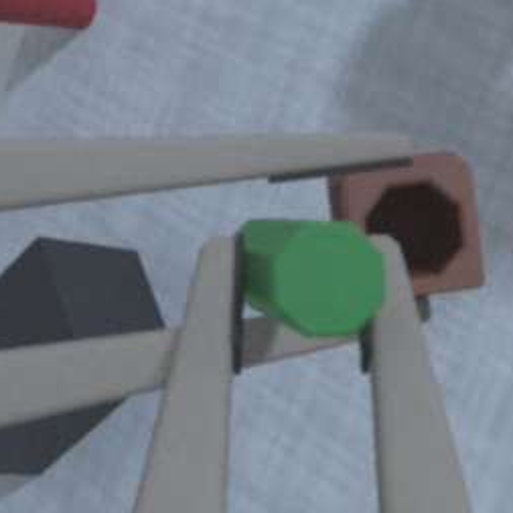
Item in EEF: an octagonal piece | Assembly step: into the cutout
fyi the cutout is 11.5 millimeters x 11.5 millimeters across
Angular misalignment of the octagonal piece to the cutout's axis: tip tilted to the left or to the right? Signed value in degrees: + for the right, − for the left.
-8

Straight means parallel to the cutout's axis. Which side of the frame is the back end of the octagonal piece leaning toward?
Right

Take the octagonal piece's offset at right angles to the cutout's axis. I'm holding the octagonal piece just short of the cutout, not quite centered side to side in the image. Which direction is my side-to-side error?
Leftward.

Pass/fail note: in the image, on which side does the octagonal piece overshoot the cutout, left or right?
Left

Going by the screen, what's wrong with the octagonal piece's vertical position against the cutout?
It's low

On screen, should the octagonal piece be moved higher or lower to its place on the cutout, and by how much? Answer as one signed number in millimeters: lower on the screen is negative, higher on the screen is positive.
+3.6 mm

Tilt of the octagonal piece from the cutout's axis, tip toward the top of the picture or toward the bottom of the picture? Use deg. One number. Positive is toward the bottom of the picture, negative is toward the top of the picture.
1
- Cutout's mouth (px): (414, 231)
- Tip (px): (267, 262)
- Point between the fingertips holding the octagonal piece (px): (300, 249)
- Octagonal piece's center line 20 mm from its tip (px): (289, 269)
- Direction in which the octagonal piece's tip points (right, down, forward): [-0.15, -0.02, 0.99]
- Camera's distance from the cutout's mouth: 20.9 cm
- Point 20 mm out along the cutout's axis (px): (426, 238)

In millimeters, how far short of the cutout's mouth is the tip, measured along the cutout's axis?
Can't tell exactly from nearly end-on: probably 0 to 6 mm. A look from the side would help.
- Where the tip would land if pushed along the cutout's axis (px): (267, 261)
